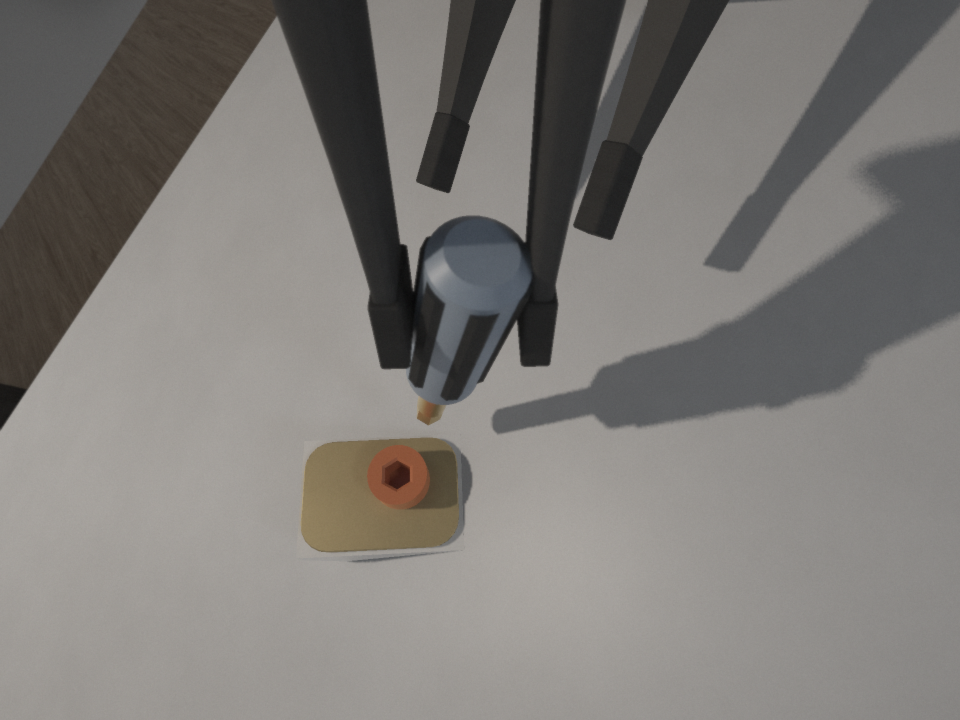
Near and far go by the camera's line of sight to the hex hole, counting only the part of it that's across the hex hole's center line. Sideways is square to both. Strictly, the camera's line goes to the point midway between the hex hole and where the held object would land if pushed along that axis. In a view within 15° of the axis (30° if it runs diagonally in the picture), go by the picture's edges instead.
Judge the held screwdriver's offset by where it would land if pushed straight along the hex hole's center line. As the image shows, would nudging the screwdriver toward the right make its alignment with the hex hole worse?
Yes
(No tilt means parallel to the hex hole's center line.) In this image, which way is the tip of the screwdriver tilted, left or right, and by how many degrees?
Left, 9.4 degrees
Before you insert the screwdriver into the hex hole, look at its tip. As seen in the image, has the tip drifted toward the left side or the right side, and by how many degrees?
The left side, 9.4 degrees
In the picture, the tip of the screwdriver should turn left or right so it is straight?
right
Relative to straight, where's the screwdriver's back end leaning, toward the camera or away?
It's leaning toward the camera.
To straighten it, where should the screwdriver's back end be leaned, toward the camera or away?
It should be leaned away from the camera.
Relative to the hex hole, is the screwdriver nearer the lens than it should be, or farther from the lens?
Farther
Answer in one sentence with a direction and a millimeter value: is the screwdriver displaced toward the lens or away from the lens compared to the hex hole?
It is displaced 11 mm away from the lens.
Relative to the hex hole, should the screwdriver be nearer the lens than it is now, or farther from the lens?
Nearer
